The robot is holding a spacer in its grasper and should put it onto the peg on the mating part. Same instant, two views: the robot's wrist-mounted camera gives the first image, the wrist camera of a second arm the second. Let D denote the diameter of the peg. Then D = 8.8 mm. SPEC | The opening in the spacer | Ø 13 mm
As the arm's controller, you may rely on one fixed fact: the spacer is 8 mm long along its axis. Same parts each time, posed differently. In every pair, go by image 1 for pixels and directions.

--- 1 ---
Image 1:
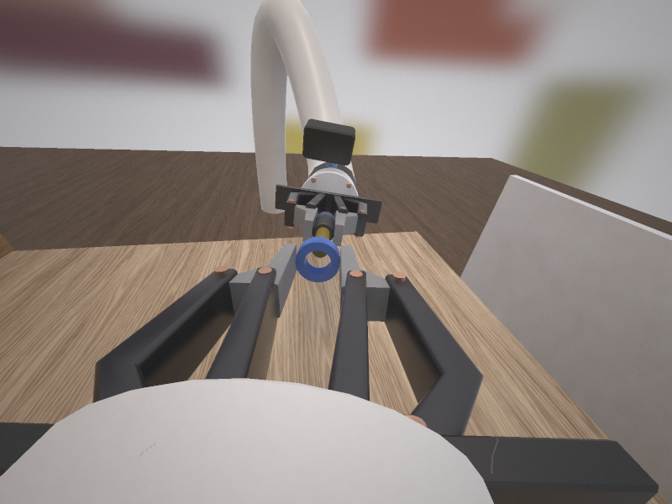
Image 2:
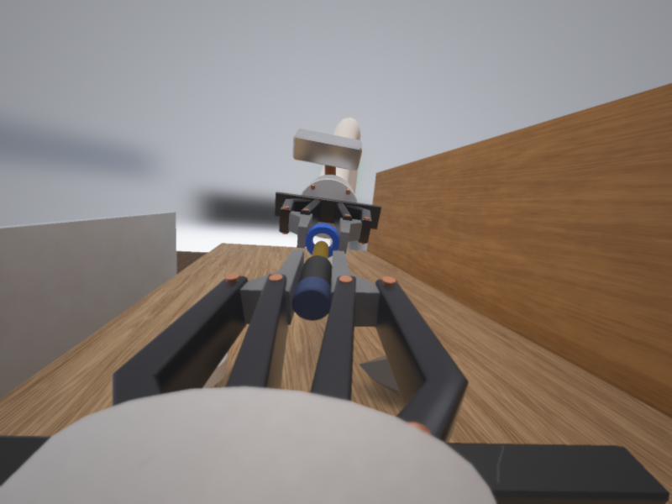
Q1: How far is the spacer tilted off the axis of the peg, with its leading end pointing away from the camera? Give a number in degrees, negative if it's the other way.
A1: 0

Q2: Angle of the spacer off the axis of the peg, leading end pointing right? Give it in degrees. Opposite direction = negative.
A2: 0

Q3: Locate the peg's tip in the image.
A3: (320, 250)

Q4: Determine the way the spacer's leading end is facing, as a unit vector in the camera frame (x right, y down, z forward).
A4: [0.01, -0.39, 0.92]

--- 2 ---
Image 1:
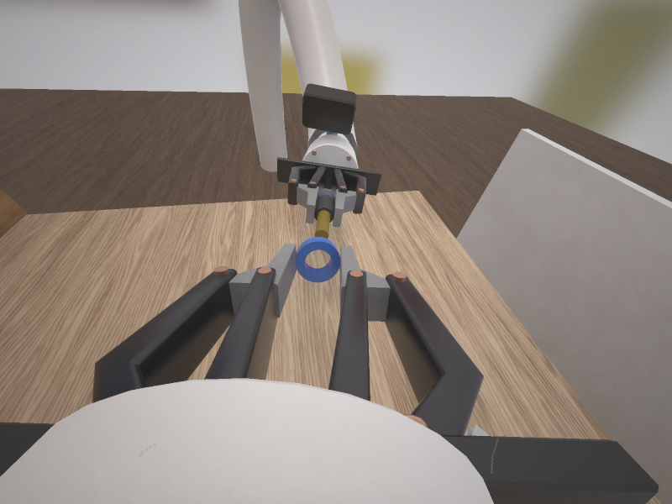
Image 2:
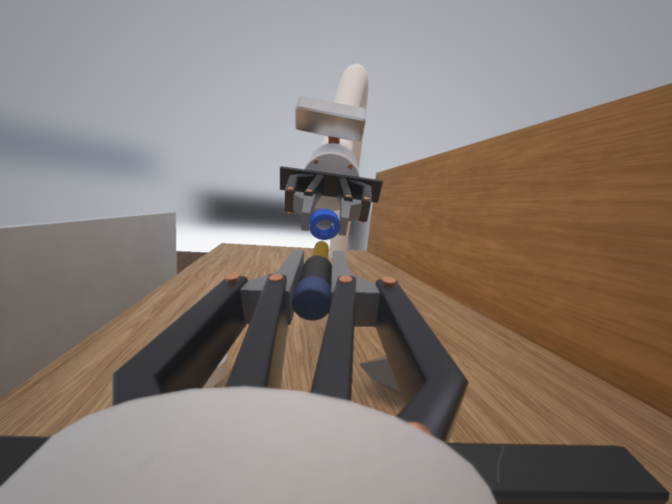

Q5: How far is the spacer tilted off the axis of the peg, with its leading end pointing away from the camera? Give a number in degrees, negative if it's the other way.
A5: 16

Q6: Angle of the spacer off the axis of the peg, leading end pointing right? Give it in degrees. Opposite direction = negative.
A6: -6

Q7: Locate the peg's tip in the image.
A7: (321, 236)

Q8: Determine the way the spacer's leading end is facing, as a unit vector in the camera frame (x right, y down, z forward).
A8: [-0.13, -0.34, 0.93]

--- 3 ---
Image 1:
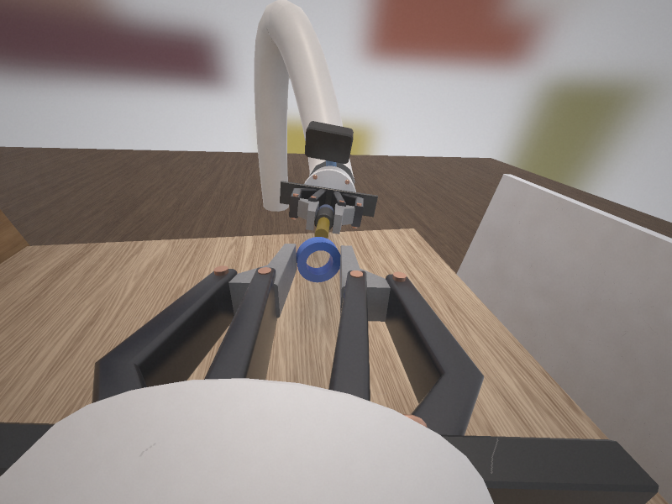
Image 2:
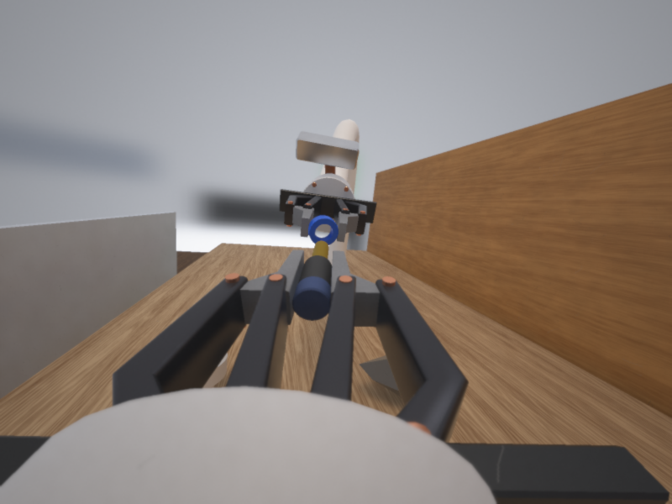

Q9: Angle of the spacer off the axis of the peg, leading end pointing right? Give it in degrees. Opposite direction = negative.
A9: -14

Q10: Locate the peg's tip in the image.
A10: (321, 235)

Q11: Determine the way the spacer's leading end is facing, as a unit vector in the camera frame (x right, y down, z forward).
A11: [-0.24, -0.38, 0.89]

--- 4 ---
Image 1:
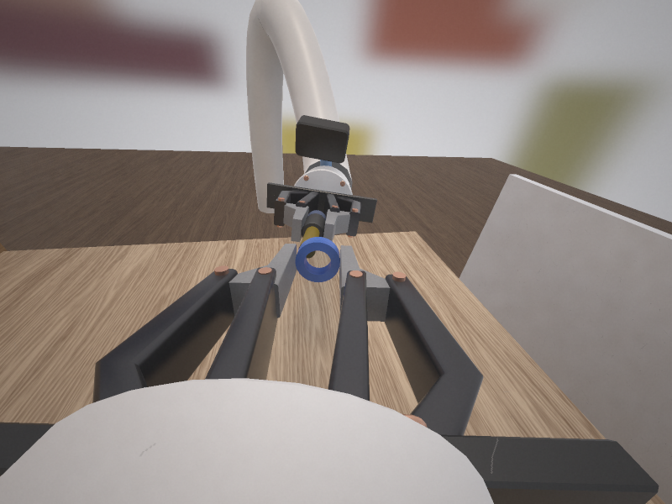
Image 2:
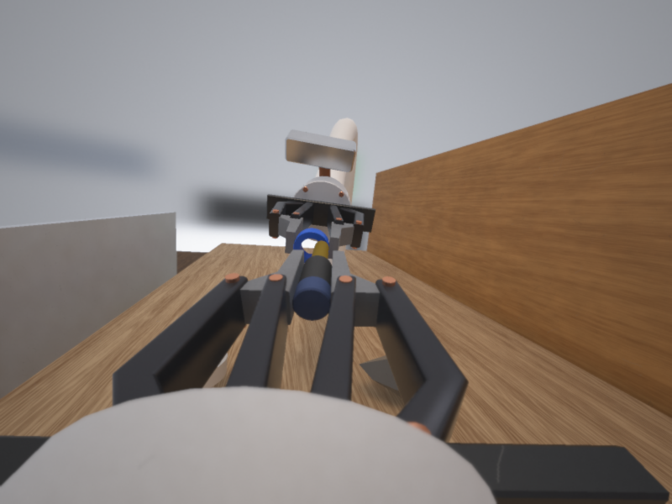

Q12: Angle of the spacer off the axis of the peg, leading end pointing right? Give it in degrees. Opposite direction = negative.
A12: 0

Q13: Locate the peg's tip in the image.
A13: (307, 250)

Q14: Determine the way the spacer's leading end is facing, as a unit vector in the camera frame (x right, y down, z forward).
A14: [0.00, -0.39, 0.92]

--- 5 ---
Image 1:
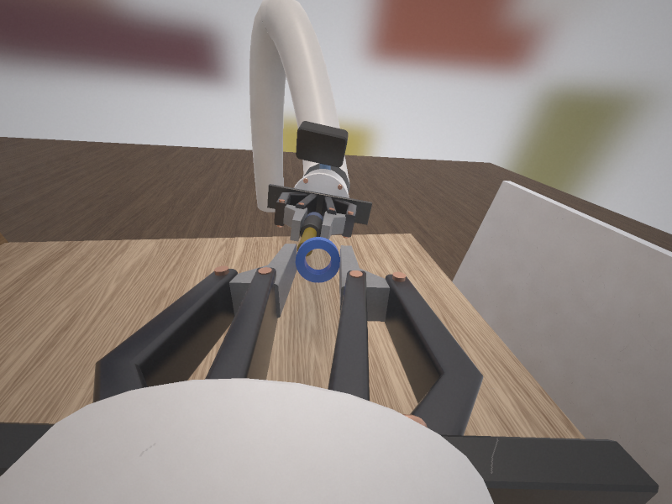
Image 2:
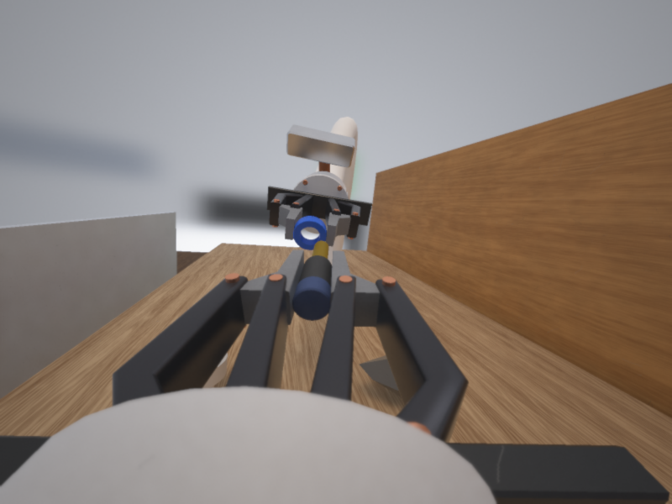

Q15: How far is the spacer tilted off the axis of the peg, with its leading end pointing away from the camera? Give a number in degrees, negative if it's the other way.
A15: 10

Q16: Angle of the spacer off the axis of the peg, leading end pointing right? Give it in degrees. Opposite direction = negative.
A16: -1

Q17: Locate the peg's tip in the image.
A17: (304, 249)

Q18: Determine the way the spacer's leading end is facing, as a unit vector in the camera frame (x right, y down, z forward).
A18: [-0.06, -0.24, 0.97]

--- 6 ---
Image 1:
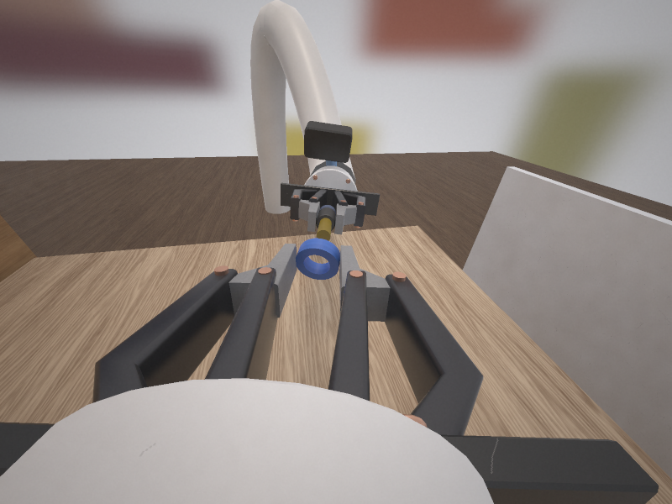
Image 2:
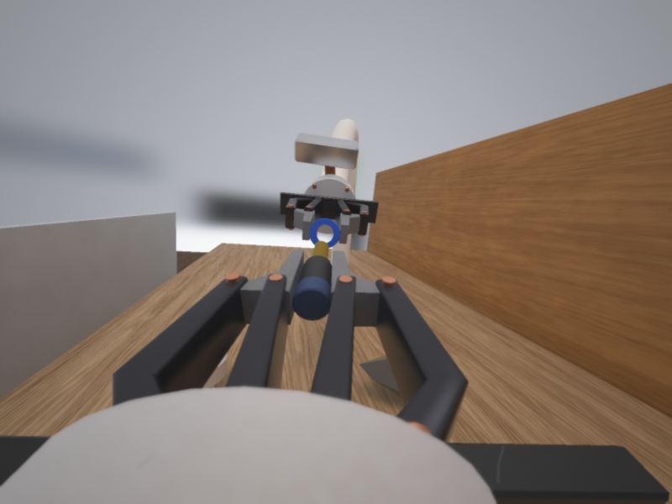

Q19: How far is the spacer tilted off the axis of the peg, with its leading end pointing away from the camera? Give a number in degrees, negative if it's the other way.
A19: -19

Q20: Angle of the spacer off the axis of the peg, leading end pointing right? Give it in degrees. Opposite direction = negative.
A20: 4

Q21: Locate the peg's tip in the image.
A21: (323, 236)

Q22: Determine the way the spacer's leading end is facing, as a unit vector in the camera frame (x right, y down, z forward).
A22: [0.14, -0.66, 0.74]
